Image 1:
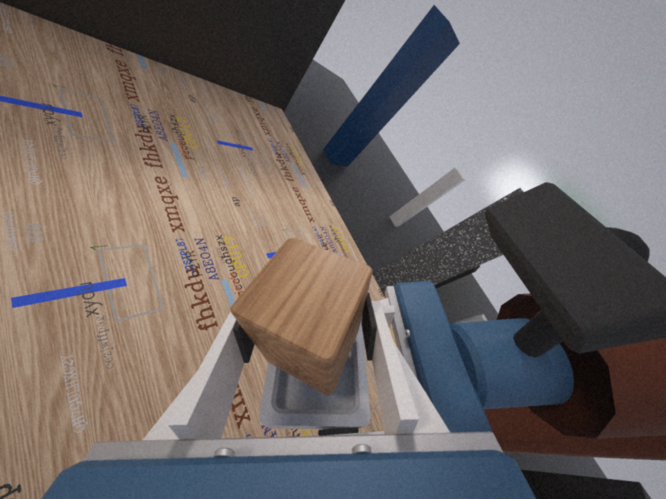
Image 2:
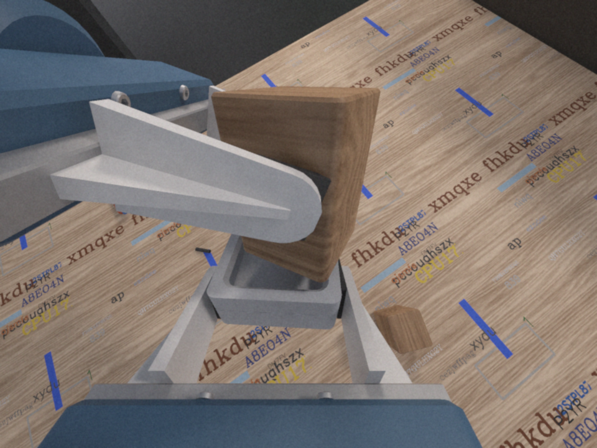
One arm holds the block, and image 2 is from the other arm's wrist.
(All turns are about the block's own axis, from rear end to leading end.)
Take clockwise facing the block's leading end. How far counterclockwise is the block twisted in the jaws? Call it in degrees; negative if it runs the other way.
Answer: 27

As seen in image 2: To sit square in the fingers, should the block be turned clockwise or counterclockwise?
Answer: counterclockwise

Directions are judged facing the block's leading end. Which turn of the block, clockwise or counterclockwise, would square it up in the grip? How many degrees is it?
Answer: 27 degrees clockwise

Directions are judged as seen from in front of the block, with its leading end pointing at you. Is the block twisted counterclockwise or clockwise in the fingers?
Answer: counterclockwise
